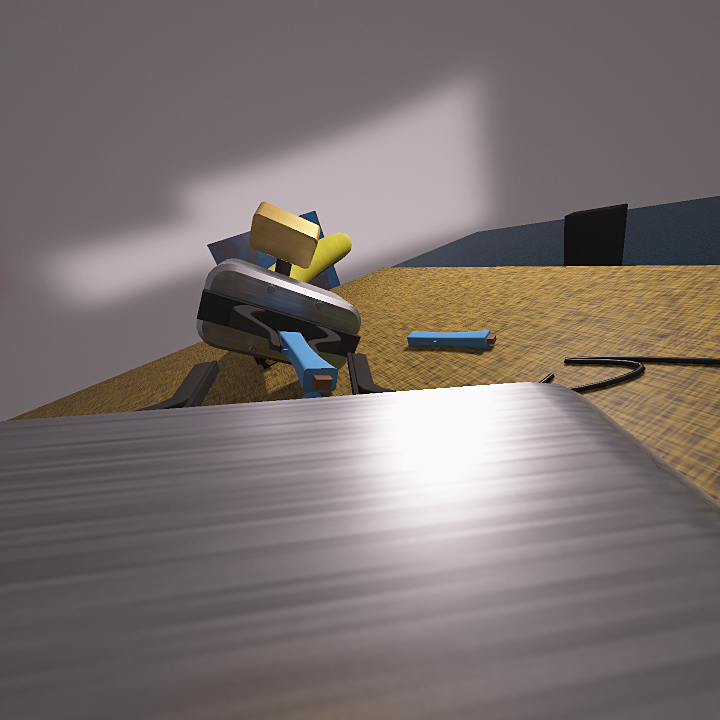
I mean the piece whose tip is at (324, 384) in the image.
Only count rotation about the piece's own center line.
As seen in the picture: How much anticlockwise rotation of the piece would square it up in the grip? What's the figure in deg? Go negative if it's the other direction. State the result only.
-12
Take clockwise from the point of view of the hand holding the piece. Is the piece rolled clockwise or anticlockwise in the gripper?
clockwise
